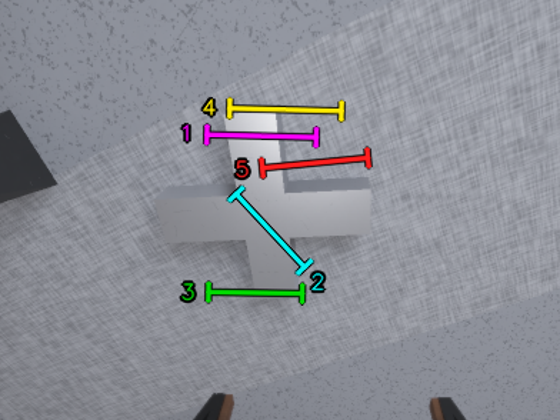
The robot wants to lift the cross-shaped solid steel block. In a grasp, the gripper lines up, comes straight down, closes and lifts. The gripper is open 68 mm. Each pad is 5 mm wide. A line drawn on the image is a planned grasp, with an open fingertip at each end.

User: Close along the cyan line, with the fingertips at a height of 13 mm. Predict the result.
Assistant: A finger hits the cross-shaped solid steel block on the way in.
